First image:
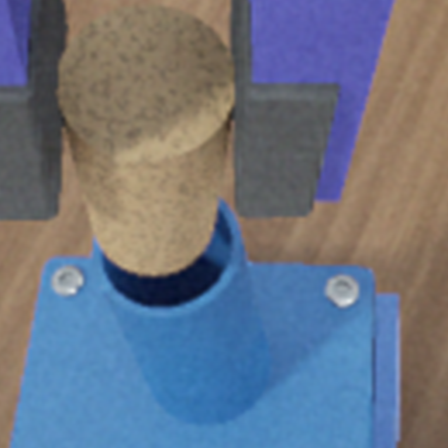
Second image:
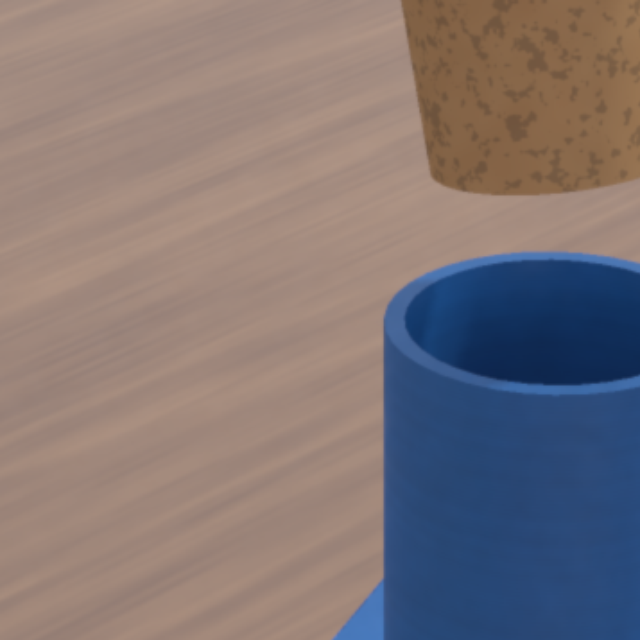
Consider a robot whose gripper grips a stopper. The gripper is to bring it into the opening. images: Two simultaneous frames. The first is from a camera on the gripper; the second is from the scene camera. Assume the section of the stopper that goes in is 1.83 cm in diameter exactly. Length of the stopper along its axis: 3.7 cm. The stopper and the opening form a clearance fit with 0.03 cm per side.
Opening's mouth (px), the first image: (166, 246)
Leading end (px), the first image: (153, 217)
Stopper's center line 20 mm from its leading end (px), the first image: (150, 151)
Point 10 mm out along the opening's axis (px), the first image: (154, 213)
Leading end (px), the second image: (560, 157)
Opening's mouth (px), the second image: (553, 320)
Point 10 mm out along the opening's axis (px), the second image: (557, 173)
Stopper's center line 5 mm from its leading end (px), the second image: (552, 79)
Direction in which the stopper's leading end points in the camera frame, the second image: [0.12, 0.93, 0.35]
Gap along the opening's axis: 10.7 mm
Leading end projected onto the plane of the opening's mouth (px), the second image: (556, 313)
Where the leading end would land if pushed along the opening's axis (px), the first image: (166, 253)
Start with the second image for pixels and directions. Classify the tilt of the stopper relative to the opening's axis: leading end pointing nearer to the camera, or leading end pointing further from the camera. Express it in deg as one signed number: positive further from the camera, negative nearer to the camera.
-7.0
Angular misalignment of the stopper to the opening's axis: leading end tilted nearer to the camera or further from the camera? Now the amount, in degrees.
7.0° nearer
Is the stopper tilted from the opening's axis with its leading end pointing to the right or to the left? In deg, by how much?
7.2° right
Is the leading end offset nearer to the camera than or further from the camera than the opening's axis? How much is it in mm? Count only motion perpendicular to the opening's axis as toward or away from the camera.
0.9 mm further
